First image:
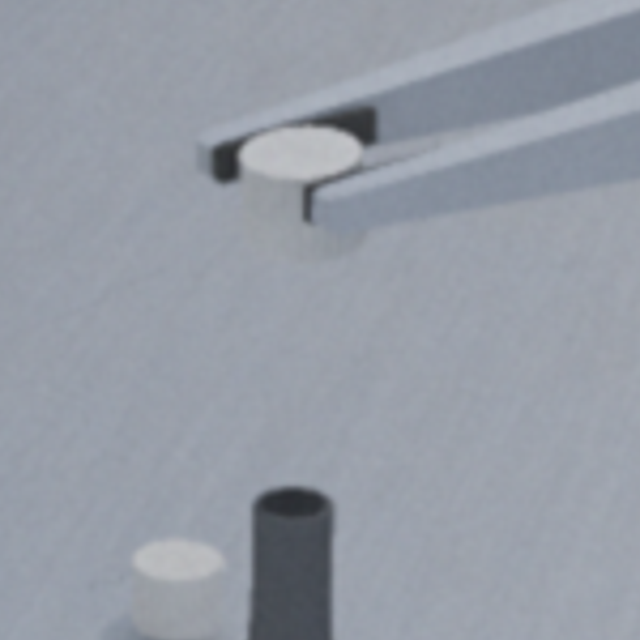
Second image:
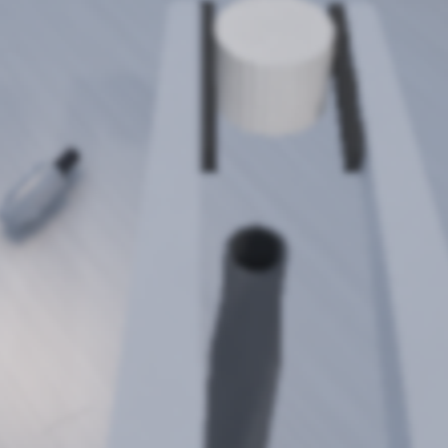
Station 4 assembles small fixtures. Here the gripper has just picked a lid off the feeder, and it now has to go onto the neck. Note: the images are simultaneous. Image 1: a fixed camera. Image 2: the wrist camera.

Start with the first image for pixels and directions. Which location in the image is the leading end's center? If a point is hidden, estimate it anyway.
(305, 236)

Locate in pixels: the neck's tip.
(293, 503)

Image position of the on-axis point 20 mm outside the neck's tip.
(297, 377)

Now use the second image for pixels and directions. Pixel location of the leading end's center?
(271, 97)

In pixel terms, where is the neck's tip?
(256, 250)

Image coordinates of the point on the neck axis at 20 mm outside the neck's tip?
(263, 180)

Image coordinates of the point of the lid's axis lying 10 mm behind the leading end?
(273, 45)

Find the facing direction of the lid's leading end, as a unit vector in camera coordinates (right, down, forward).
[0.02, 0.80, 0.60]

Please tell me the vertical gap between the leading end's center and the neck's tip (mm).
41.2

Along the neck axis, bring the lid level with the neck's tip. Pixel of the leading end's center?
(256, 254)

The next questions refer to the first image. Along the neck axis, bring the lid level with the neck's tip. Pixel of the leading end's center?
(298, 501)

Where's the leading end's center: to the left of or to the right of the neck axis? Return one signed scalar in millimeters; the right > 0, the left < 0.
0.7

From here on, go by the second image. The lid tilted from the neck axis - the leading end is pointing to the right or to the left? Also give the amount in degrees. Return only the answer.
2° right

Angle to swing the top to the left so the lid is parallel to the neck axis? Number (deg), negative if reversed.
-2
